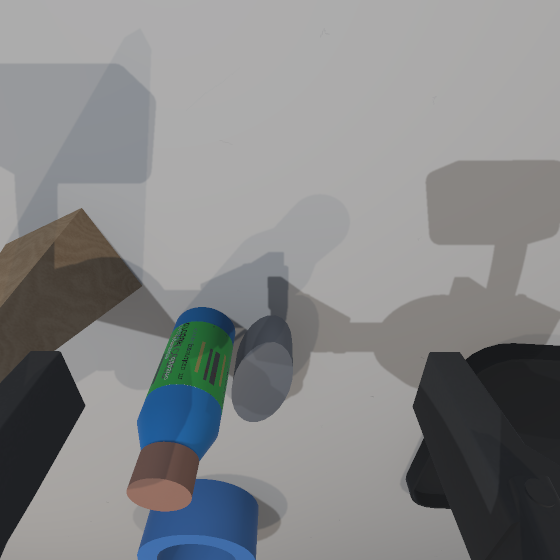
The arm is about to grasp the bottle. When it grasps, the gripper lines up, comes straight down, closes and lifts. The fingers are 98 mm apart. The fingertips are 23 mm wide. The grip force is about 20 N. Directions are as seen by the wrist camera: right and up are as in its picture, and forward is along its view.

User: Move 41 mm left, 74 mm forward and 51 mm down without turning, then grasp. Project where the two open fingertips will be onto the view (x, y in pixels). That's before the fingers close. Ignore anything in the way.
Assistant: (78, 440) and (276, 441)

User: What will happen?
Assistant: It's held firmly, and lifts cleanly.

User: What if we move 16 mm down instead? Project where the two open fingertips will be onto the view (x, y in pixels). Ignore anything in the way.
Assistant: (73, 437) and (420, 438)

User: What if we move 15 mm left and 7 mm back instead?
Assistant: (0, 388) and (373, 389)

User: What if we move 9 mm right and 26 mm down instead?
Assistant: (107, 472) and (453, 473)
